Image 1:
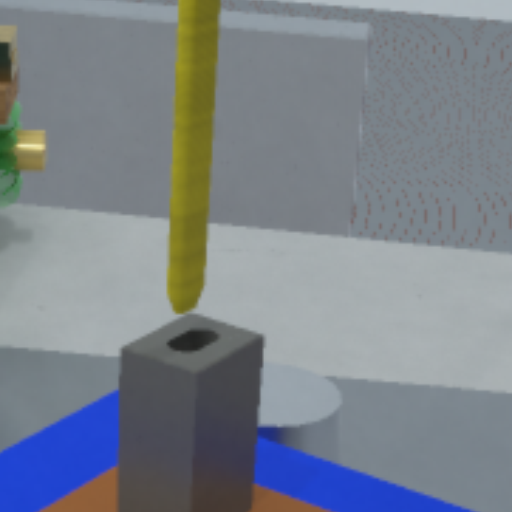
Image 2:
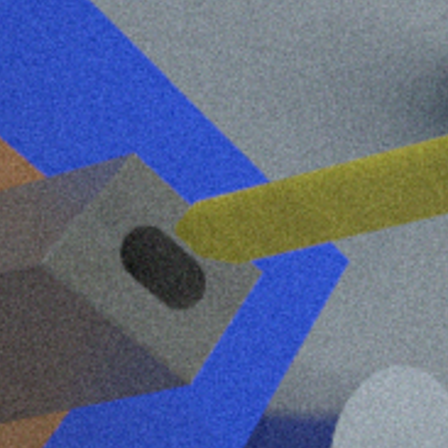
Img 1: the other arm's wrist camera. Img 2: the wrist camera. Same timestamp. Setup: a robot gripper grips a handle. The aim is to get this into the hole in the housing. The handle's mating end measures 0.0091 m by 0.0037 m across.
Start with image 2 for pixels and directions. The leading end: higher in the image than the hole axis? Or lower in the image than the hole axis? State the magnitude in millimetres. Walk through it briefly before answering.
Leading end at (193, 239), hole at (164, 268)
Gap along the axis ≈ 6.9 mm
Pushed straight in, it lands at (148, 250)
Its miss has a component of 20.9 px up in the image
Scale that way ≈ 8.47 px/mm
Offset = 20.9 / 8.47 = 2.5 mm
So: higher, 2.5 mm

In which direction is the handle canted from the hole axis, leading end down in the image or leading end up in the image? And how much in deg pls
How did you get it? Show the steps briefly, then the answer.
Leading end at (193, 239)
30 mm back along its center line: (404, 186)
If it were straight, that would be at (407, 185)
The difference has a component of 0.0 px up in the image
At about 9.26 px/mm, that's 0.0 / 9.26 = 0.0 mm
Its tail end leans asin(0.0 / 30) = 0° that way
So: 0 degrees

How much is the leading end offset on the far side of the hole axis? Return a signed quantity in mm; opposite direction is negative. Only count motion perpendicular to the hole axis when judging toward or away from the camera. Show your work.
Image 2: leading end at (193, 239), hole at (164, 268)
Image 1: leading end at (184, 309), hole at (193, 340)
Let g be the gap along the axis, d the offset away from image 2's camera, and s the offset downward in image 2
s ≈ -2.5 mm
In image 2 it looks 3.3 mm out along the axis: 0.65 g + 0.76 d + 0.01 s = 3.3
In image 1 it looks 5.5 mm out along the axis: 0.92 g + 0.37 d + 0.13 s = 5.5
Solving: g = 7.0 mm, d = -1.6 mm
So: -1.6
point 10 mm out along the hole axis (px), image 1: (195, 289)
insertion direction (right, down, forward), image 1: [-0.06, 0.85, 0.53]
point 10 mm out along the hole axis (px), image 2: (230, 252)
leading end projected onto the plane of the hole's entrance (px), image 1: (183, 344)

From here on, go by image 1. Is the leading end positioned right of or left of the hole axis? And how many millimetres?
left, 1.9 mm

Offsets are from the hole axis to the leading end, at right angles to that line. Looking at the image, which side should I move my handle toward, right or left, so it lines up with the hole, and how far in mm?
Right, 1.9 mm
